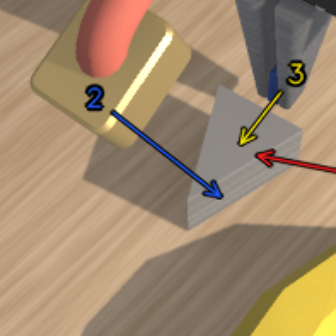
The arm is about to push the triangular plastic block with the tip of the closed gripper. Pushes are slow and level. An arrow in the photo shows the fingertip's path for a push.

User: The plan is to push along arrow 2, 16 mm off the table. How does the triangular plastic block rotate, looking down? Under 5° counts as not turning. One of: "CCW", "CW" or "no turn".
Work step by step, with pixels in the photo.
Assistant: The push goes from (113, 112) to (219, 196).
In the photo, it goes mostly right.
The center of mass is at (236, 153). Projected to the push's height, it's at (236, 146).
The push's line passes below the center of mass.
Pushing right, below the center of mass, turns it counterclockwise.
Answer: CCW
